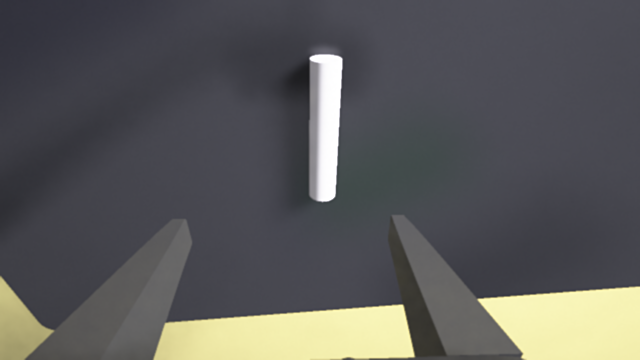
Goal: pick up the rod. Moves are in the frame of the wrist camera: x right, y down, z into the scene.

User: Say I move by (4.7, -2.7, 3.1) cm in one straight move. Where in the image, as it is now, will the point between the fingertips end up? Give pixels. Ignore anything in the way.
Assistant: (388, 165)

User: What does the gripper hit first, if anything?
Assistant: Nothing

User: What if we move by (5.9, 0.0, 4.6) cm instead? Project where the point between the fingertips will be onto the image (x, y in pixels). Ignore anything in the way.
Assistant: (404, 217)

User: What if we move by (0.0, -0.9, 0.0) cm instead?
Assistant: (289, 206)
